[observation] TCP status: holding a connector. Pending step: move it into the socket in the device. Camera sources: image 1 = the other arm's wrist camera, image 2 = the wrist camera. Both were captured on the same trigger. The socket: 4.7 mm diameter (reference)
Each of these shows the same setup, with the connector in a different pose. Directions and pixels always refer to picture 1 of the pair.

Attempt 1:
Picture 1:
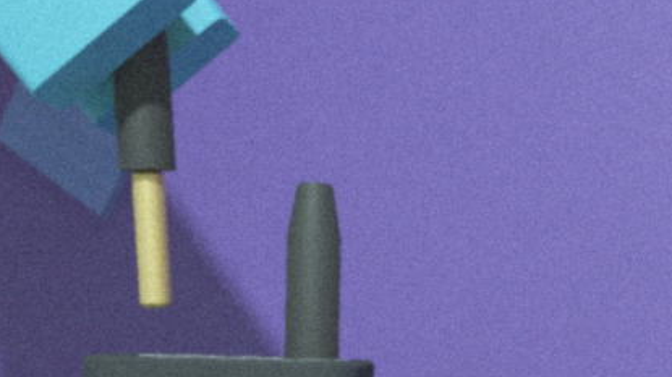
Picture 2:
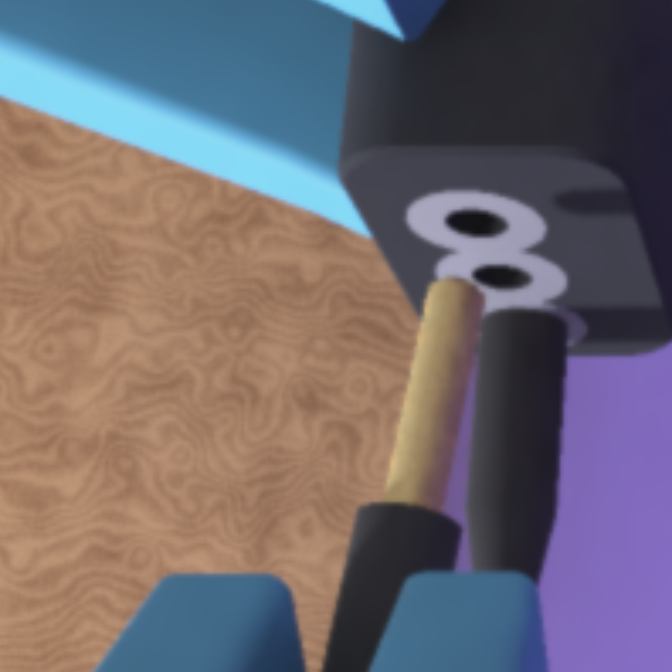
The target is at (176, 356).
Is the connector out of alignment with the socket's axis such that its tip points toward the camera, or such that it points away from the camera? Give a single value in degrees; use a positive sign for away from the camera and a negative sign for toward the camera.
+5
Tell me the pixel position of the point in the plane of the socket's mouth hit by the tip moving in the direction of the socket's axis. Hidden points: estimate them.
(156, 355)
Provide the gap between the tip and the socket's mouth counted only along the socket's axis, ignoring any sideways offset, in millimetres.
6.4 mm

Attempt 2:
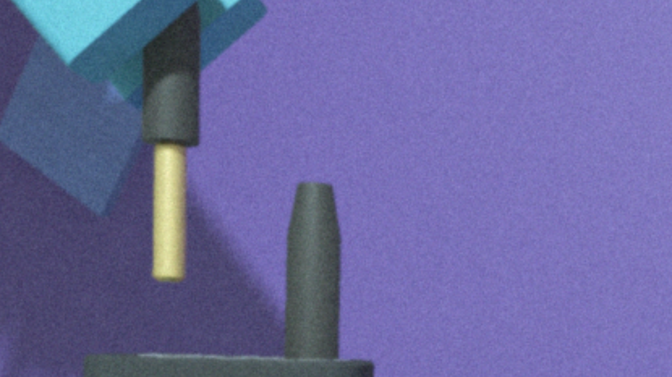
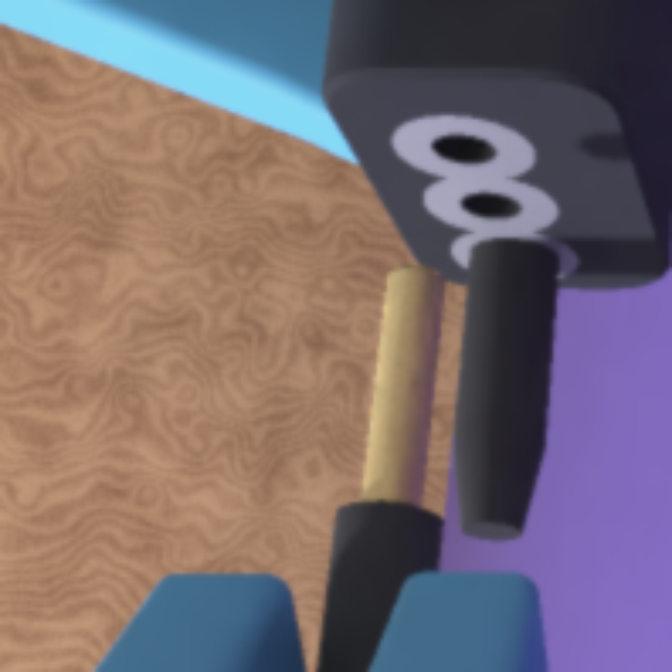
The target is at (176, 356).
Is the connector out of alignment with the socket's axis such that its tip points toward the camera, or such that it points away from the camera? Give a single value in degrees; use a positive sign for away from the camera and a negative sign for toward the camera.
+1
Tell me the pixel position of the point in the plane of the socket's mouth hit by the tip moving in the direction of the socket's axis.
(168, 356)
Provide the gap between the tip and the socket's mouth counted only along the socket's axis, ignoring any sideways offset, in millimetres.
9.8 mm

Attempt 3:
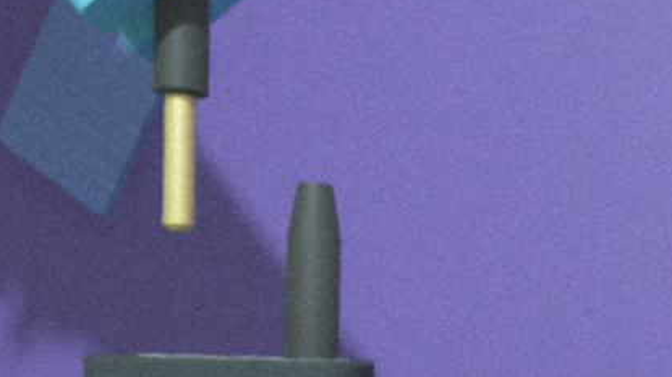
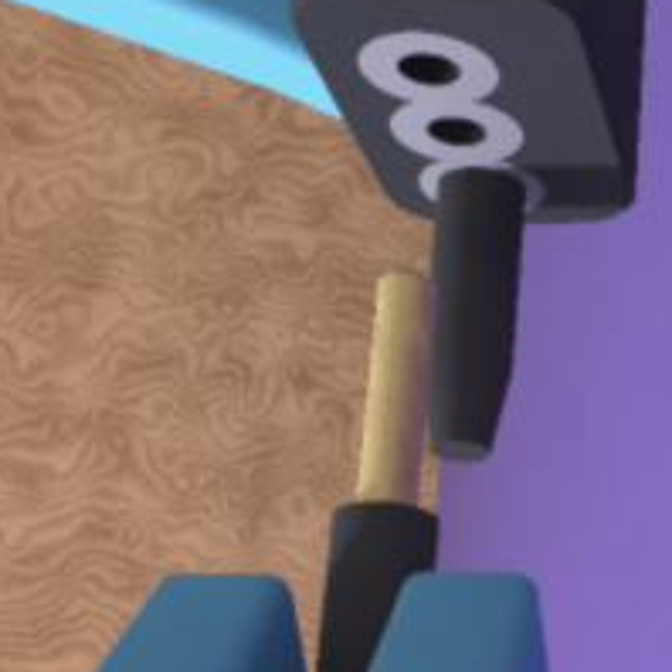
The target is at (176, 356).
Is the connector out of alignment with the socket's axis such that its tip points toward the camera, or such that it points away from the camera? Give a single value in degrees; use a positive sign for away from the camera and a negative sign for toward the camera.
0
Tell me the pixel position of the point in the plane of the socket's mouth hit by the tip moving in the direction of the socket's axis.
(176, 356)
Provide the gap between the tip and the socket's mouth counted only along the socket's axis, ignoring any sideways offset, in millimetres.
16.8 mm

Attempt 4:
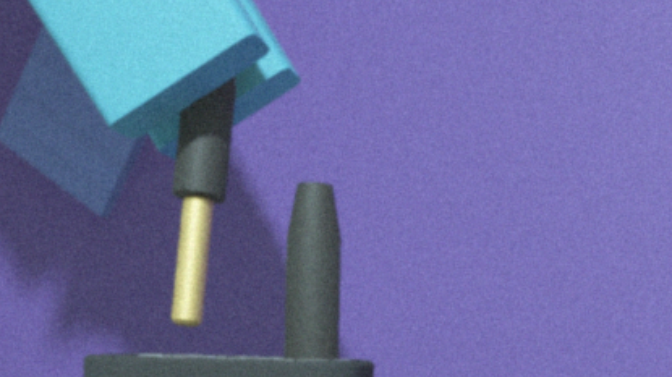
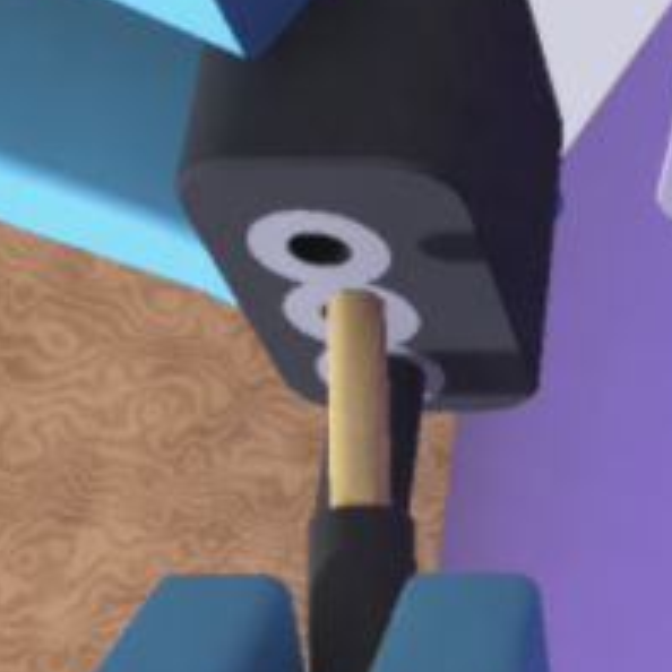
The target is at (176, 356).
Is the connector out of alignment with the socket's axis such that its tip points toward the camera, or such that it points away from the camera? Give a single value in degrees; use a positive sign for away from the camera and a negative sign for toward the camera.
-7
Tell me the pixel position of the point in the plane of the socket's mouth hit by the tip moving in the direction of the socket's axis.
(185, 355)
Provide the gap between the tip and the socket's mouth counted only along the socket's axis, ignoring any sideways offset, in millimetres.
4.2 mm

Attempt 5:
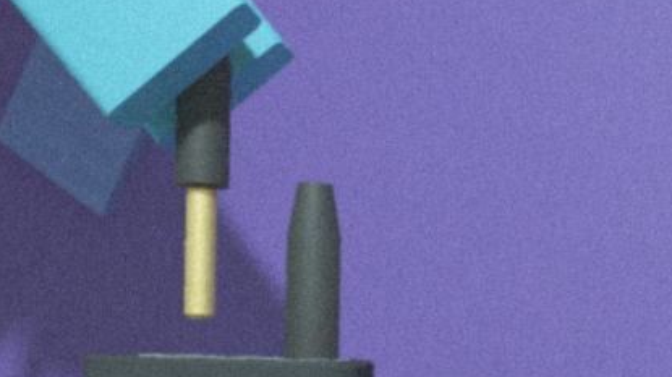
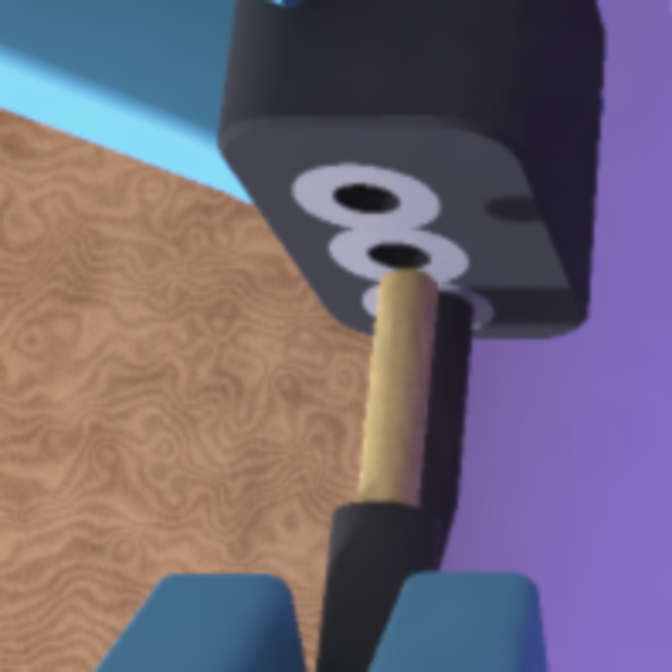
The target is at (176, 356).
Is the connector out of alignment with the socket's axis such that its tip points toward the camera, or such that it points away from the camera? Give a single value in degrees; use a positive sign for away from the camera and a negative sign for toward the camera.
0
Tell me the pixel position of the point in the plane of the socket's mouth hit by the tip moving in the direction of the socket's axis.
(199, 356)
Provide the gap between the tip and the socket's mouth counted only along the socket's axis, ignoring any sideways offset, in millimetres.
5.1 mm
